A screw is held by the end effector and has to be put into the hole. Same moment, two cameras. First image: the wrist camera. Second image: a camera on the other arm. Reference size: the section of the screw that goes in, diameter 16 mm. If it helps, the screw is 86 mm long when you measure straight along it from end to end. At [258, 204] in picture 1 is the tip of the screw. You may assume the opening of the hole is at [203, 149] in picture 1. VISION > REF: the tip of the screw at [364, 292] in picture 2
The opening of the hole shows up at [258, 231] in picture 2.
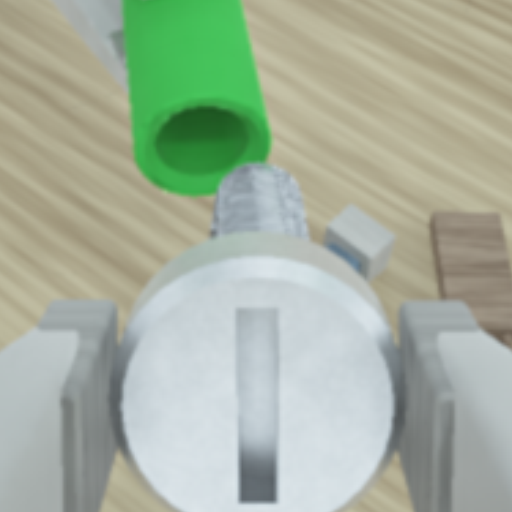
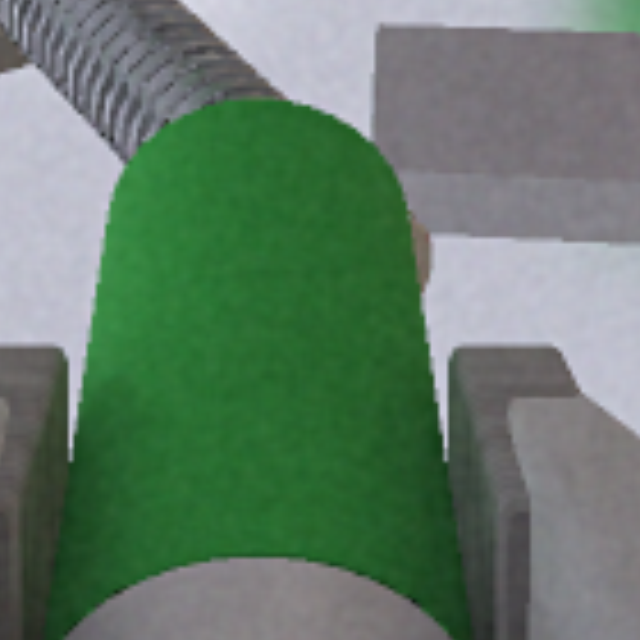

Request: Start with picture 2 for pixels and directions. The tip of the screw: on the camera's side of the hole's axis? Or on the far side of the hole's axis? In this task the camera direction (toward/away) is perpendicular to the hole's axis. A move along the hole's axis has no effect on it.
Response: Far side

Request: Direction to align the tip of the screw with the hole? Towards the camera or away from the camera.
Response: Towards

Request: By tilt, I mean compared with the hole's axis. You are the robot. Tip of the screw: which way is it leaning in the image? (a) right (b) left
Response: a

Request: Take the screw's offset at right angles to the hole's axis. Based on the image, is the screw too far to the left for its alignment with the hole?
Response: No

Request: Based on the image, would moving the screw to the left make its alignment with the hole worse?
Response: No

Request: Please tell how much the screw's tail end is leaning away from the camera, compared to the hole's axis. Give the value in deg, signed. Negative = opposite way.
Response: -11
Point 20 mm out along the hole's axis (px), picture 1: [216, 232]
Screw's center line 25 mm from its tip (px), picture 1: [258, 242]
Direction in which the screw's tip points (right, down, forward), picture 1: [0.01, -0.14, 0.99]
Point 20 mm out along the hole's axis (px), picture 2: [258, 119]
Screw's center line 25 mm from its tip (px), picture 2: [215, 143]
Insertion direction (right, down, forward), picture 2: [0.00, 0.39, -0.92]
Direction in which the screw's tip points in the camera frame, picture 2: [0.53, 0.46, -0.71]
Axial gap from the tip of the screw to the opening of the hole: 5.6 mm
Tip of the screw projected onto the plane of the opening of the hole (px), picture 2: [368, 328]
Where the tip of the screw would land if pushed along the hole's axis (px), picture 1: [254, 182]

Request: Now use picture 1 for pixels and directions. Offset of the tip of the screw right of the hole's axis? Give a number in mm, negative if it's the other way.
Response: 7.9
